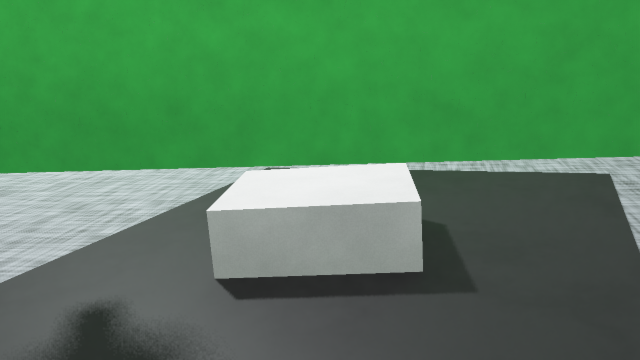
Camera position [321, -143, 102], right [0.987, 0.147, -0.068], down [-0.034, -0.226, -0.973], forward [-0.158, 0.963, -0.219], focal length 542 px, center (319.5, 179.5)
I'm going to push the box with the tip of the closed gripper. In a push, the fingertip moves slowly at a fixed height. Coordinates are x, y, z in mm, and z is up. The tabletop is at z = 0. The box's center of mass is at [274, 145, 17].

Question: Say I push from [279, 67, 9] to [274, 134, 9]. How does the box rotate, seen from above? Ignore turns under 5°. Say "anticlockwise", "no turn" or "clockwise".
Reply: no turn
